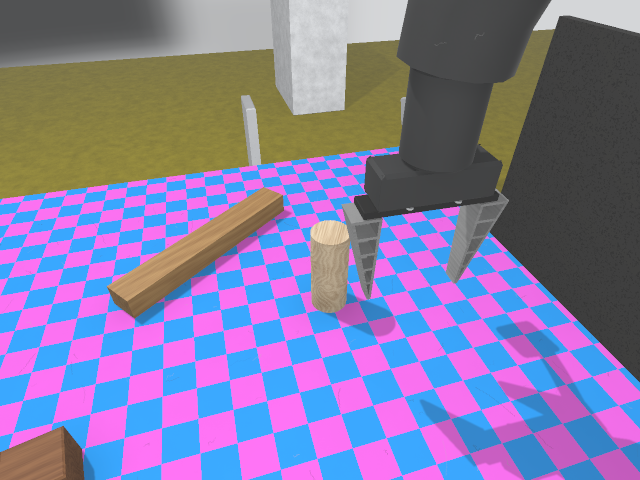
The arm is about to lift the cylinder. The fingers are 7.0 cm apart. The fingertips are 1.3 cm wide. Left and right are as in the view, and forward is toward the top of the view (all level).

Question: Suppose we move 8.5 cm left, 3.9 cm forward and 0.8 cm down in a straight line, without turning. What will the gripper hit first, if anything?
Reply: Nothing
